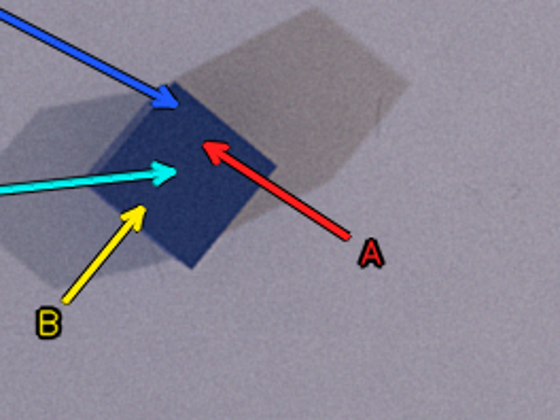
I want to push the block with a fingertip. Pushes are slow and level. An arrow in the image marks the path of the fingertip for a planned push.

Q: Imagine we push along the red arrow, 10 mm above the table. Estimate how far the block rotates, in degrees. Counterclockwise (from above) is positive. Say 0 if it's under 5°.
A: 41
